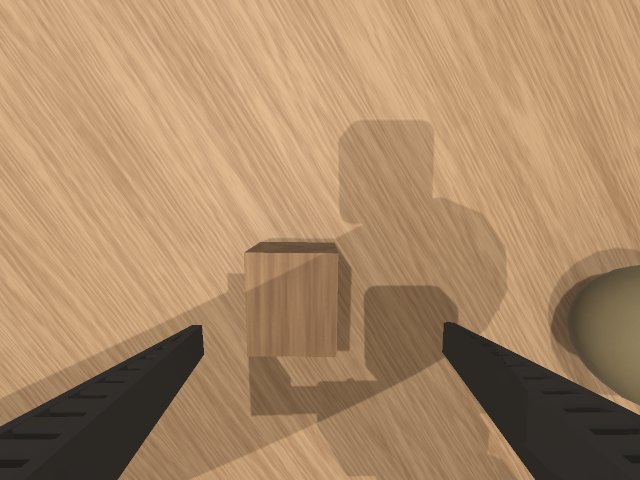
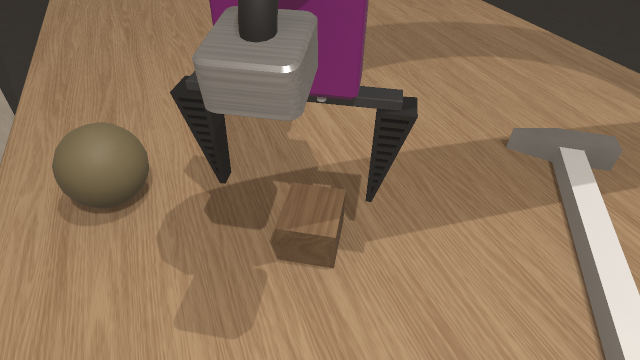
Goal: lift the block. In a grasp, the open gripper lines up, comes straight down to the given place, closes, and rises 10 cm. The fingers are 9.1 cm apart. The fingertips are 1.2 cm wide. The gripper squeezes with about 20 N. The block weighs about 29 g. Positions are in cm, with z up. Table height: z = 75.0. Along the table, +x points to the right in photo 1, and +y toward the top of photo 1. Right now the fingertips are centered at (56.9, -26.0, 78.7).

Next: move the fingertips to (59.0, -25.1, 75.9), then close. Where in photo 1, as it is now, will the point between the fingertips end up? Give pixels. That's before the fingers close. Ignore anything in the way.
(365, 290)

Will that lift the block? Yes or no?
No

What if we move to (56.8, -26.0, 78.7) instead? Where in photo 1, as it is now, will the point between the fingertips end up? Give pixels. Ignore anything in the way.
(319, 338)

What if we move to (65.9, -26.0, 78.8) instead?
(560, 339)
